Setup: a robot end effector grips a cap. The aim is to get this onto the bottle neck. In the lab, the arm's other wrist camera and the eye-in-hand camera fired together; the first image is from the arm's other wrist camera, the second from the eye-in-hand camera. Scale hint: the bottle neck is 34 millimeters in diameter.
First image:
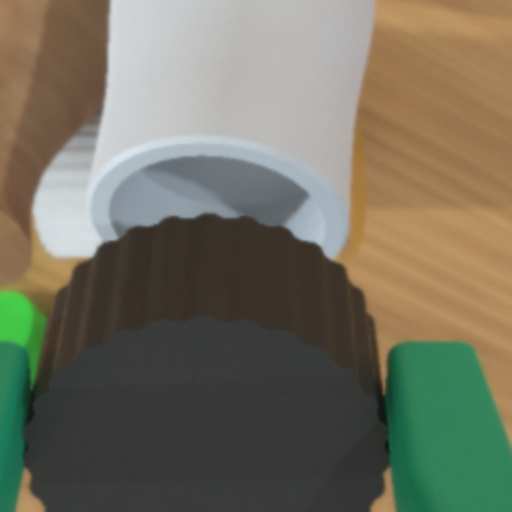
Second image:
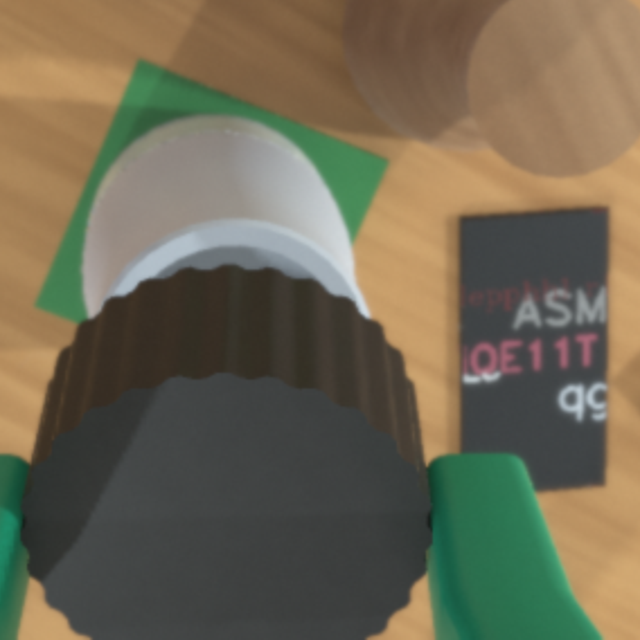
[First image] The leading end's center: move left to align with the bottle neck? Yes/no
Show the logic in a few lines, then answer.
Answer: Leading end at (211,350), bottle neck at (216,223)
Gap along the axis ≈ 18.4 mm
Pushed straight on, it lands at (225,221)
Its miss has a component of 8.9 px right
Scale that way ≈ 7.8 px/mm
Offset = 8.9 / 7.8 = 1.1 mm
Answer: yes
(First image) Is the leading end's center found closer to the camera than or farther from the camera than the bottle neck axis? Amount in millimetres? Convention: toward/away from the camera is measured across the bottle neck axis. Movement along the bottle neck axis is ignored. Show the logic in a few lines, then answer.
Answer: The first image: leading end at (211,350), bottle neck at (216,223)
The second image: leading end at (231,418), bottle neck at (233,359)
Let g be the gap along the axis, d the offset away from the first image's camera, and s the offset to the right in the first image
s ≈ 1.1 mm
In the first image it looks 14.8 mm out along the axis: 0.82 g + 0.57 d = 14.8
In the second image it looks 6.0 mm out along the axis: 0.32 g - 0.92 d - 0.23 s = 6.0
Solving: g = 18.3 mm, d = -0.4 mm
Answer: 0.4 mm closer
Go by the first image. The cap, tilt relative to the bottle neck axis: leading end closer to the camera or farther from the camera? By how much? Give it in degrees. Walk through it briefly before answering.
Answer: If it were straight, the cap would be seen about 60° from end-on
It's seen about 41° from end-on
Its tail end leans 60 - 41 = 19° closer to the camera, so its leading end points farther from the camera
Answer: 19° farther
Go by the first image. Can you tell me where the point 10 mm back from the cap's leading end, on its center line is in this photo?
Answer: (208,410)
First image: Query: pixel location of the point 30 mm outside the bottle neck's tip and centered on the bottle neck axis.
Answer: (190,443)
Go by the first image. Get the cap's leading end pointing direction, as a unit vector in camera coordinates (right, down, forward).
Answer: [0.00, -0.46, 0.89]
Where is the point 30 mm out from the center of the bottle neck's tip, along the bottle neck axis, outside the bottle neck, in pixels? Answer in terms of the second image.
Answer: (249,456)
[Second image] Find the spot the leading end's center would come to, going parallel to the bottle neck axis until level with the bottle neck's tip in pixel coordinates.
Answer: (223,363)
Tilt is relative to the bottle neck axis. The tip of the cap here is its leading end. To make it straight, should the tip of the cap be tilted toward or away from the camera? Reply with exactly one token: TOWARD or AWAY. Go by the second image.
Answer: AWAY
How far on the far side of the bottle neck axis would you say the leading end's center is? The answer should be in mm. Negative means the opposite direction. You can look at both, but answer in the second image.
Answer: 0.3
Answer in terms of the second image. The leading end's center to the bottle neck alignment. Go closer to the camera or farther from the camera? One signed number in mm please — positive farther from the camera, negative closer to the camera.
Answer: -0.3
